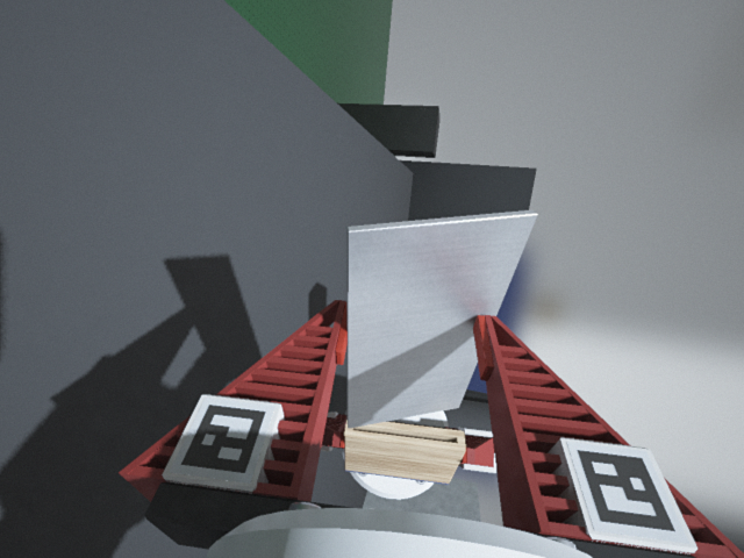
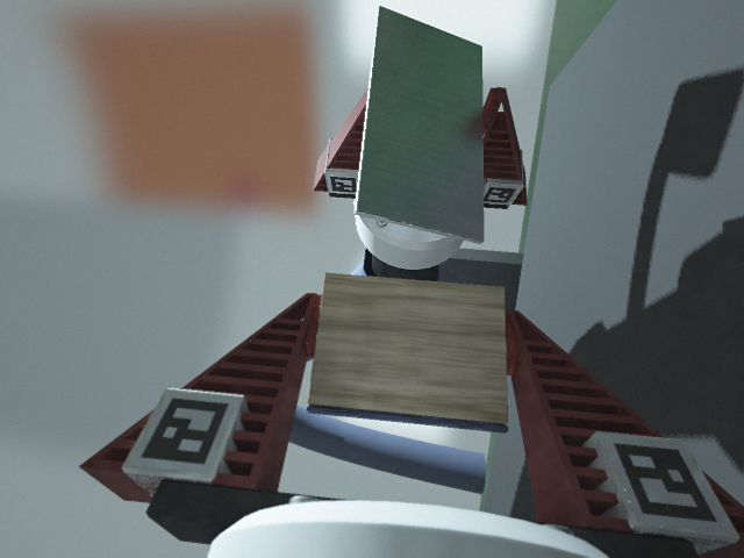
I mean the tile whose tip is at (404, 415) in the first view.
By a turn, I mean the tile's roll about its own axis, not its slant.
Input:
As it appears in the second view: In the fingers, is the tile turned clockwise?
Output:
Yes
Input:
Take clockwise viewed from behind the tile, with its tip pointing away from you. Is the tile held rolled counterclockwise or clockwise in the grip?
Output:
Counterclockwise
